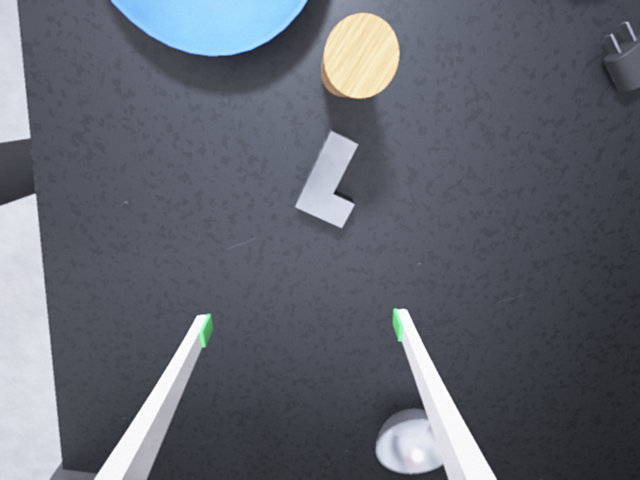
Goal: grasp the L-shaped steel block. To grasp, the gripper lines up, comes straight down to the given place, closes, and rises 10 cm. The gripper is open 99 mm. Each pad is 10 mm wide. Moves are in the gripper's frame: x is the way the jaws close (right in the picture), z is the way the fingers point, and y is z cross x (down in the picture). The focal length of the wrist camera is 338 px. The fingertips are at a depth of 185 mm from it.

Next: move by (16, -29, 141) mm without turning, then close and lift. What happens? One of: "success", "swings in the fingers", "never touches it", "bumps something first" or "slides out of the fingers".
never touches it

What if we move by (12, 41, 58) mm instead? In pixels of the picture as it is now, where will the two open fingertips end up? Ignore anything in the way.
(258, 317) and (389, 313)

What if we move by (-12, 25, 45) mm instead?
(217, 312) and (359, 308)

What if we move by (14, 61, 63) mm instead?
(263, 335) and (388, 331)

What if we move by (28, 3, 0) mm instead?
(263, 324) and (443, 319)

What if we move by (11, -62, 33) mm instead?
(230, 194) and (406, 189)

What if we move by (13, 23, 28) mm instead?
(250, 323) and (402, 319)

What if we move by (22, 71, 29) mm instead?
(270, 377) and (409, 373)

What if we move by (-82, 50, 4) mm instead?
(92, 389) and (253, 384)
